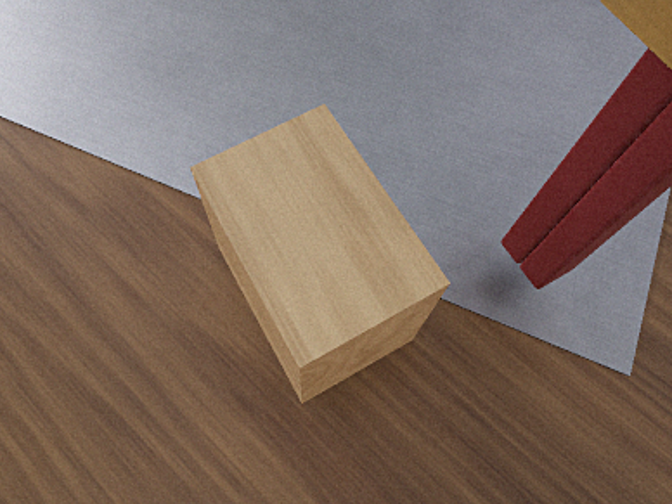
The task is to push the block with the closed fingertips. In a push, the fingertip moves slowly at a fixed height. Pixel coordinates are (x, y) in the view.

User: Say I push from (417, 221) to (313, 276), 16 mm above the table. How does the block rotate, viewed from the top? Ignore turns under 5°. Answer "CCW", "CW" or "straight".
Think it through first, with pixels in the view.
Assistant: In the view, it goes mostly left.
The center of mass is at (312, 262). Projected to the push's height, it's at (312, 277).
The push's line passes through the center of mass.
Pushing left, through the center of mass, slides it with almost no turn.
Answer: straight
